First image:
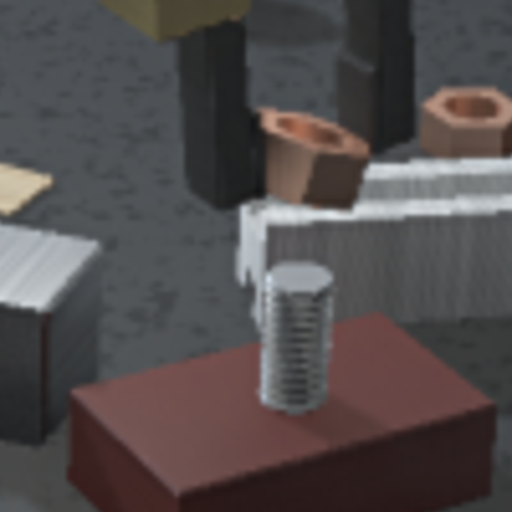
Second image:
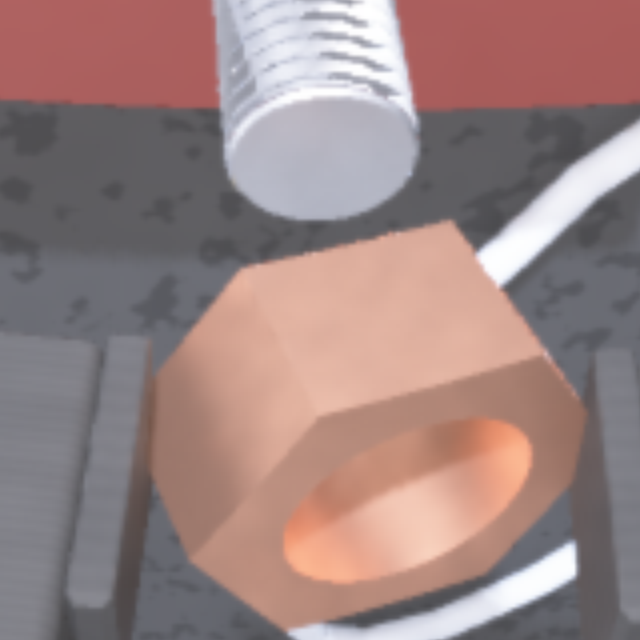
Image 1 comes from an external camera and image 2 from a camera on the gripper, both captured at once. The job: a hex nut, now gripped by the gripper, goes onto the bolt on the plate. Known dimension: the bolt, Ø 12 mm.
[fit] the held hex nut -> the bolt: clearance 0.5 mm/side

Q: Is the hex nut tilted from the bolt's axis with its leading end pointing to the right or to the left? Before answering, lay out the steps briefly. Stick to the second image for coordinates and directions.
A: Leading end at (328,363)
10 mm back along its center line: (407,501)
If it were straight, that would be at (346,512)
The difference has a component of 62.0 px to the right
At about 21.0 px/mm, that's 62.0 / 21.0 = 3.0 mm
Its rear end leans asin(3.0 / 10) = 17° that way, so its leading end points to the left
Answer: left
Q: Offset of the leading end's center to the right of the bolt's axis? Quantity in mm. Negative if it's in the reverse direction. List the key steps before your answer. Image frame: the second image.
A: Leading end at (328,363), bolt at (324,159)
Gap along the axis ≈ 16.7 mm
Pushed straight on, it lands at (303,152)
Its miss has a component of 19.3 px to the left
Scale that way ≈ 16.98 px/mm
Offset = 19.3 / 16.98 = 1.1 mm
Answer: -1.1
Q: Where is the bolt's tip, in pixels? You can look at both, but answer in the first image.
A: (299,277)
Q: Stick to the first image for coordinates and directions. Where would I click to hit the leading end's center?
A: (296,188)
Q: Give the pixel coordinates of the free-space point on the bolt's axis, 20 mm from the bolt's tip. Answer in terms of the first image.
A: (305,171)
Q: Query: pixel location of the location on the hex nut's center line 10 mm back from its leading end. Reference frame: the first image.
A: (313,133)
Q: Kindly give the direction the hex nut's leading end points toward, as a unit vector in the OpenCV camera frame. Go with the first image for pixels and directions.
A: [-0.31, 0.93, 0.18]
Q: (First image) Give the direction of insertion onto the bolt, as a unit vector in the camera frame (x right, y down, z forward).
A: [-0.08, 0.92, 0.38]
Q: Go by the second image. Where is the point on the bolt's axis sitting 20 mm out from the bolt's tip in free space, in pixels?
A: (358,417)
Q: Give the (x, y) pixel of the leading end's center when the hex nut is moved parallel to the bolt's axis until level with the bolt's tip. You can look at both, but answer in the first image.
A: (291,277)
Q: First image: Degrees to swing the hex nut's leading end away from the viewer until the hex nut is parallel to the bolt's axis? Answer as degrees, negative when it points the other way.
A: 10
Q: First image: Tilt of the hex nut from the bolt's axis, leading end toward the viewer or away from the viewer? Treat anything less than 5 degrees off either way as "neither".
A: toward
